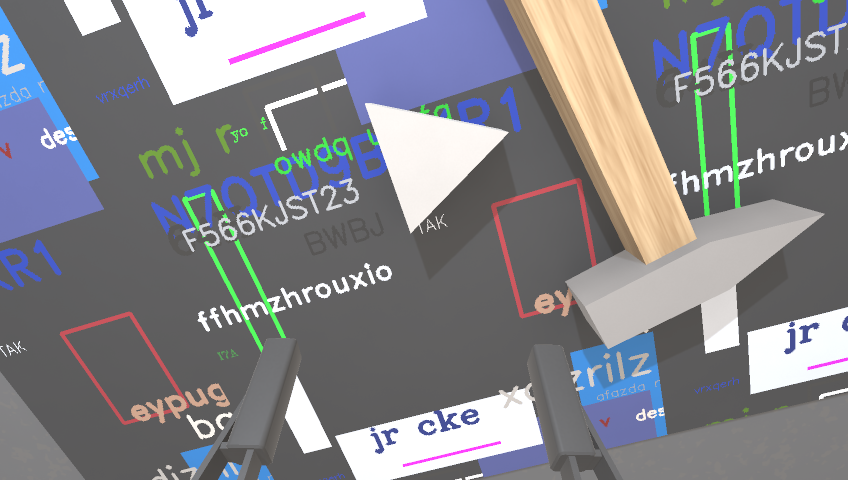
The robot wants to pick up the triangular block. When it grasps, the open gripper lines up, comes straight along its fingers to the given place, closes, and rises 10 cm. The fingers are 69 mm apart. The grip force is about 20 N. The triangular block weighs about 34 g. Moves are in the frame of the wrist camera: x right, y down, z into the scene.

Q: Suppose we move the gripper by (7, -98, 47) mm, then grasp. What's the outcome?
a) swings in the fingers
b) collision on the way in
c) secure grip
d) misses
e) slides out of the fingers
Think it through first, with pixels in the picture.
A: Open fingertips: (351, 83) and (515, 89)
Their height above the table: 23 mm
Way in: clear.
Between the pads: nothing. They close 4 mm to the side of it.
Answer: d

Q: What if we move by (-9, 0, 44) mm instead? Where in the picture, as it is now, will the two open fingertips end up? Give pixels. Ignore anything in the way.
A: (310, 319) and (479, 323)

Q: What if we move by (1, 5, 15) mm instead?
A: (315, 350) and (519, 355)
